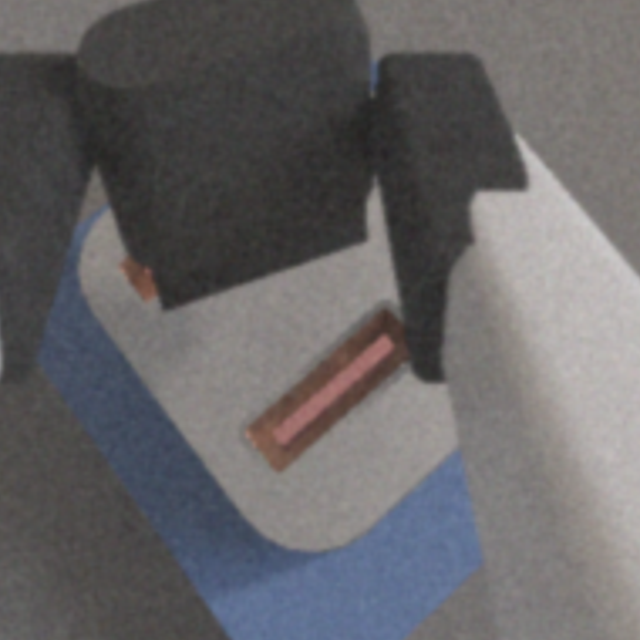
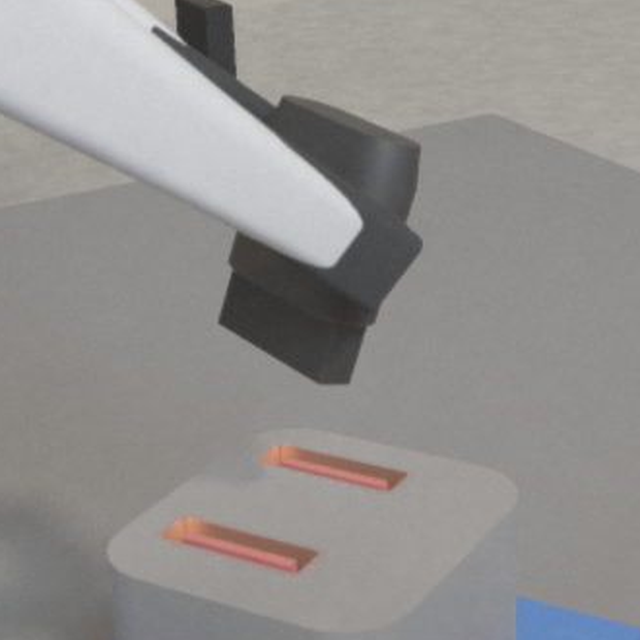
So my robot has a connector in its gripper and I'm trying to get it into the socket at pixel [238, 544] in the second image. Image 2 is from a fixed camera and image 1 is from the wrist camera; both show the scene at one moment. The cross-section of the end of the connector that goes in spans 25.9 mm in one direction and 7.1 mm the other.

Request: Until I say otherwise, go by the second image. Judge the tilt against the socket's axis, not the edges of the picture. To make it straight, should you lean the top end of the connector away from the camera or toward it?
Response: toward
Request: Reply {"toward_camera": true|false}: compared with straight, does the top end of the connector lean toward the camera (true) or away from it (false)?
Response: {"toward_camera": false}
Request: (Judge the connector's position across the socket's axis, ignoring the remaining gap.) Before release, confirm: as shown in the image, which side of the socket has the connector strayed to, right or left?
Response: Right
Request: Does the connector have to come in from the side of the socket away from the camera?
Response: Yes
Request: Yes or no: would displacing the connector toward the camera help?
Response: Yes
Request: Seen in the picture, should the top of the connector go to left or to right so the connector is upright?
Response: left
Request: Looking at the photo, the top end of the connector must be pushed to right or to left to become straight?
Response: left
